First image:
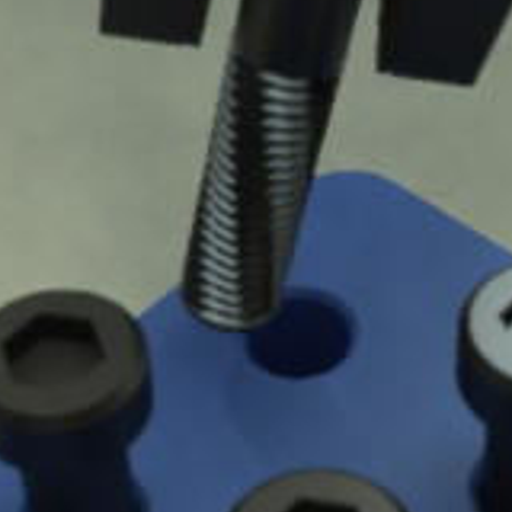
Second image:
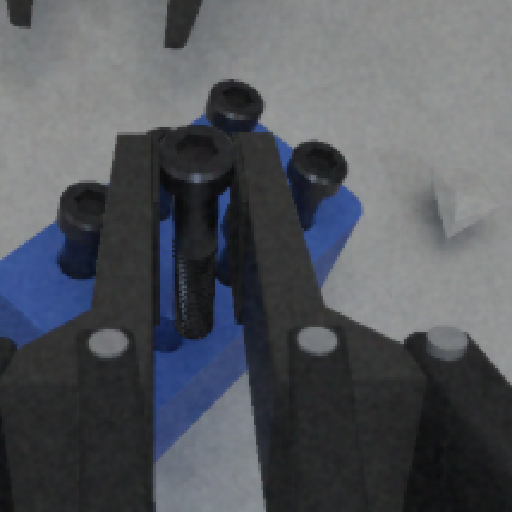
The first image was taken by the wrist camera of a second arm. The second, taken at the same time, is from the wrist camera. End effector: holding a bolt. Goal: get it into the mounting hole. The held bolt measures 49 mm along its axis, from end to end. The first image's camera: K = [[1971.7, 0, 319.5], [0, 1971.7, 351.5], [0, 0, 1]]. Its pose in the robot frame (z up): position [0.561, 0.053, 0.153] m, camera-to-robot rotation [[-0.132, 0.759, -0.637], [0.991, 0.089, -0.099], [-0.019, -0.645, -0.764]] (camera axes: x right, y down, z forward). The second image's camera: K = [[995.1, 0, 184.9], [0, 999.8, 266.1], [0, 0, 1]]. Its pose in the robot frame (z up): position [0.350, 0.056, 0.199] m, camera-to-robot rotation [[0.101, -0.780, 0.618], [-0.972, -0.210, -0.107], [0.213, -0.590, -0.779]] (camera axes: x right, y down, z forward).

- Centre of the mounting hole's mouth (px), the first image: (297, 332)
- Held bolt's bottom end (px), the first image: (228, 296)
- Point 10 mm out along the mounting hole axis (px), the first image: (294, 244)
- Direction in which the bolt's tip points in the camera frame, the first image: [-0.19, 0.63, 0.75]
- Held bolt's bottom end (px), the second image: (193, 324)
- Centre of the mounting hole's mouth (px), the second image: (163, 332)
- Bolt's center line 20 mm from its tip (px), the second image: (194, 262)
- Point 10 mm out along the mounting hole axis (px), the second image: (174, 304)
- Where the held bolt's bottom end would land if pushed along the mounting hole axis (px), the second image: (189, 335)
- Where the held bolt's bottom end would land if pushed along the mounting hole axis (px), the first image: (231, 331)
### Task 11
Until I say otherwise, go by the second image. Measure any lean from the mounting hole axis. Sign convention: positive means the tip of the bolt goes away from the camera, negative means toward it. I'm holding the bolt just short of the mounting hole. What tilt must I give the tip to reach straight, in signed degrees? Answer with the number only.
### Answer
-4
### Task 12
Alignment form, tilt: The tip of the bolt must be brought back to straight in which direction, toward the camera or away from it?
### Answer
The tip must be brought back 4° toward the camera.
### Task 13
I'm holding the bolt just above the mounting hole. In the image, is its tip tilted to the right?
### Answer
Yes
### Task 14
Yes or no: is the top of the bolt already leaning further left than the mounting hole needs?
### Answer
yes
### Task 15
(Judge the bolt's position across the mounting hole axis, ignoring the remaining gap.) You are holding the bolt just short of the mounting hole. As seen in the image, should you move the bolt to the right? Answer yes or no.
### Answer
No
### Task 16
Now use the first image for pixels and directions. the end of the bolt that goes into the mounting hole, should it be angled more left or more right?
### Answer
right
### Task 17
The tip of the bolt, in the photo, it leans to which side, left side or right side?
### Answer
left
